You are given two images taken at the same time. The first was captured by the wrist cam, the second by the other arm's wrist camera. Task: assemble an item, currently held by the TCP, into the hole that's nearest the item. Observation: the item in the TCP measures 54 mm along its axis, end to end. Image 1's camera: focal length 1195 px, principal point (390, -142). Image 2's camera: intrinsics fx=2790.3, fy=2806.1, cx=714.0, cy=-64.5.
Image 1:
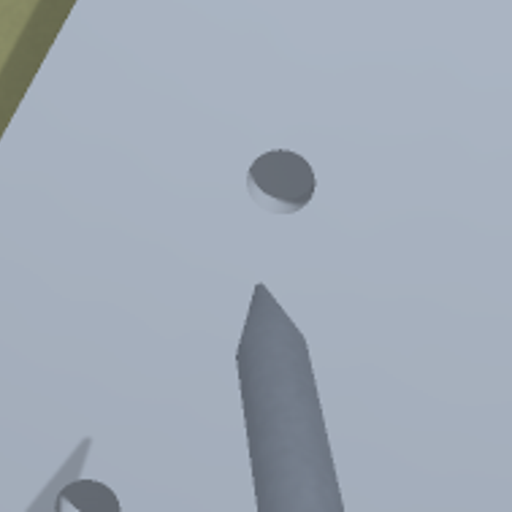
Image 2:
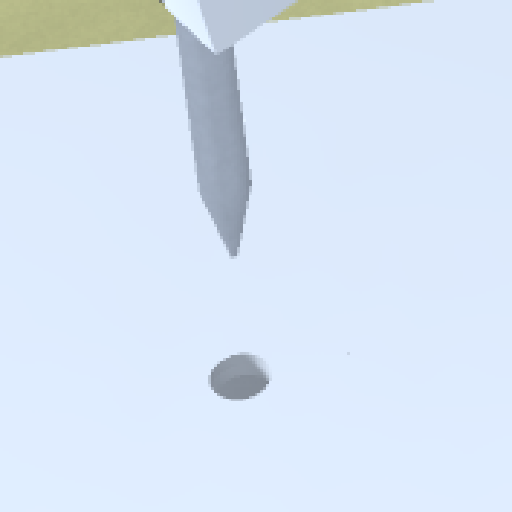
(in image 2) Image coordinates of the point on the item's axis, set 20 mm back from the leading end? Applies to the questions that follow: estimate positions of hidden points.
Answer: (207, 58)
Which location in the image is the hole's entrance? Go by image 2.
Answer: (240, 376)
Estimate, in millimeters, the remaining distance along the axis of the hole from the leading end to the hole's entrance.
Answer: 15 mm
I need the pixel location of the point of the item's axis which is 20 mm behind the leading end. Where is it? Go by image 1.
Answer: (299, 505)
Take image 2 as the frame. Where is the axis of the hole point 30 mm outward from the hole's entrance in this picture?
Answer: (202, 144)
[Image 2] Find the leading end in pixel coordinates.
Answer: (234, 255)
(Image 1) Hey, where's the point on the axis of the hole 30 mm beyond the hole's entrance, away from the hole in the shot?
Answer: (230, 390)
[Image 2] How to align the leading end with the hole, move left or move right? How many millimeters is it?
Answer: left, 1 mm
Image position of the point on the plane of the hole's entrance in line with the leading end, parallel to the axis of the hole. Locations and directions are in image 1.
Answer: (281, 196)
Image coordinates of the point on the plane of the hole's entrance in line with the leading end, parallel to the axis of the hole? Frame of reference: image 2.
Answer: (252, 369)
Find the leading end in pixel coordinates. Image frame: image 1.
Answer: (259, 287)
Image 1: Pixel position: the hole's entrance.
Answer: (280, 182)
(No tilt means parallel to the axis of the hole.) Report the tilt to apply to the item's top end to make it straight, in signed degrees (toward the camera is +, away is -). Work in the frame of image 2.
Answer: +15°
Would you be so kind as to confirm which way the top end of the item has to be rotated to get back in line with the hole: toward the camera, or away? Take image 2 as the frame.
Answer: Toward
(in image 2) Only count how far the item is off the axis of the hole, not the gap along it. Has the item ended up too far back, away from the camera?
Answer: Yes
